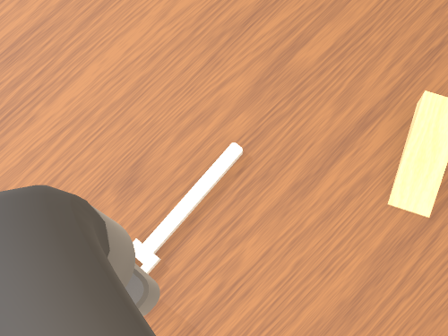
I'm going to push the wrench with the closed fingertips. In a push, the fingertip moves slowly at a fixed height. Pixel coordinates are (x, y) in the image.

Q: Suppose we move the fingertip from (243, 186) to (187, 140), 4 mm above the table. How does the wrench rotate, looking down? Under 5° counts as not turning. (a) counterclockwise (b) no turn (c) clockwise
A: a
